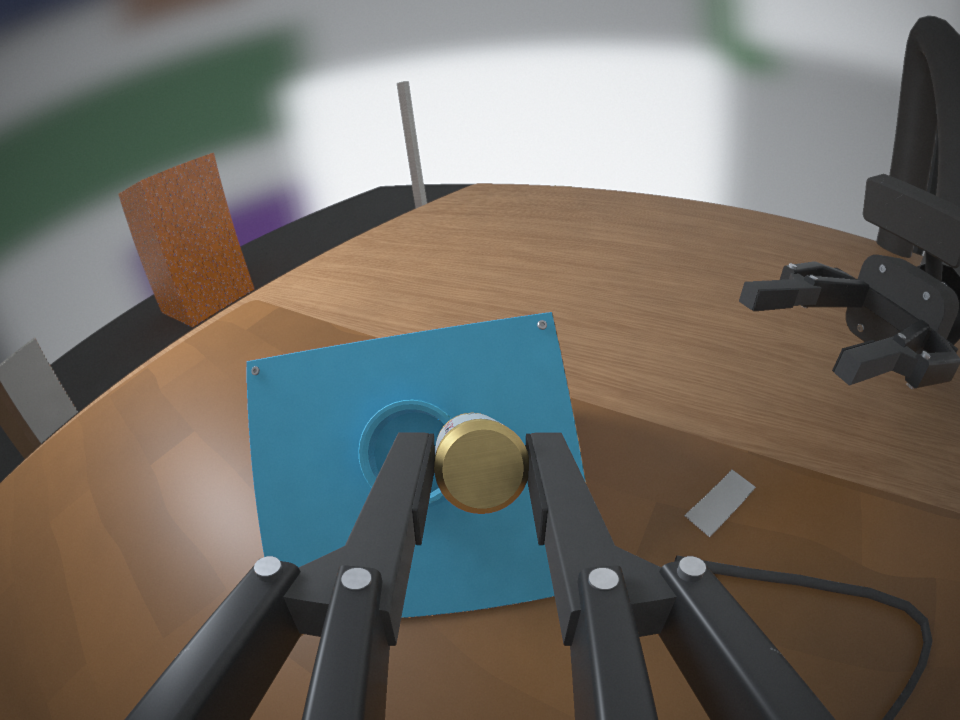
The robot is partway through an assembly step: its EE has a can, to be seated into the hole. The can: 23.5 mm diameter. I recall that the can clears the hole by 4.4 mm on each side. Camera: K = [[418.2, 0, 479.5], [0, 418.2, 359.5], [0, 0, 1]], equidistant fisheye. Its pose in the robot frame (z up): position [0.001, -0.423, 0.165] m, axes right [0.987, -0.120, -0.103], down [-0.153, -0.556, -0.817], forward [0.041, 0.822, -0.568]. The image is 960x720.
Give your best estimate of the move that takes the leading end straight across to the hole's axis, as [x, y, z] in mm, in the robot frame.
[-22.4, 1.4, 1.3]

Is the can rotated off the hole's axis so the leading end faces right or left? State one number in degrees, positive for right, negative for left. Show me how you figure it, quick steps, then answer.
Leading end at [471, 447]
30 mm back along its center line: [480, 464]
If it were straight, that would be at [469, 443]
The difference has a component of 10.7 px right
At about 3.9 px/mm, that's 10.7 / 3.9 = 2.7 mm
Its back end leans asin(2.7 / 30) = 5° that way, so its leading end points left
Answer: -5

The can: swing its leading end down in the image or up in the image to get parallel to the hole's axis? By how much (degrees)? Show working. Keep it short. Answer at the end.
Leading end at [471, 447]
30 mm back along its center line: [480, 464]
If it were straight, that would be at [469, 443]
The difference has a component of 20.5 px down in the image
At about 3.87 px/mm, that's 20.5 / 3.87 = 5.3 mm
Its back end leans asin(5.3 / 30) = 10° that way, so its leading end points up in the image
Answer: down, 10°

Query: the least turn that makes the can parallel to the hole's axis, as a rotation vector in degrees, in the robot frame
[-11, -3, -2]

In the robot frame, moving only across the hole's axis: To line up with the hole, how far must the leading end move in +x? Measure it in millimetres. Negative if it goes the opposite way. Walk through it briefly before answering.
Move right ≈ -22.4 mm, along [0.99, -0.12, -0.10]
Move down in the image ≈ 1.7 mm, along [-0.16, -0.74, -0.65]
x: -22.4 × 0.99 + 1.7 × -0.16 = -22.4 mm
Answer: -22.4

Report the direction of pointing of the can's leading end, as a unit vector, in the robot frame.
[-0.06, 0.79, -0.61]

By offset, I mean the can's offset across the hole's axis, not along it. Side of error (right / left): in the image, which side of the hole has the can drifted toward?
Right

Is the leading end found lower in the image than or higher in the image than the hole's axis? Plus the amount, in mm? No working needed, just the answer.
higher, 1.7 mm

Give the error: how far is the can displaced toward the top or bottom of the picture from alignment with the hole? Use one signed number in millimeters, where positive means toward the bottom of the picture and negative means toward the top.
-1.7 mm
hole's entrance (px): [410, 452]
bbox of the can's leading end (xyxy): [441, 418, 501, 476]
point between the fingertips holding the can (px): [479, 449]
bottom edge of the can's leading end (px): [471, 476]
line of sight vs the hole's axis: 9°
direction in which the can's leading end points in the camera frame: [-0.09, 0.07, 0.99]

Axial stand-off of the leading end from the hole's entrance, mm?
Hard to tell from nearly end-on: probably 6 to 22 mm. A look from the side would settle it.
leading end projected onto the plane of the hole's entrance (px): [472, 449]
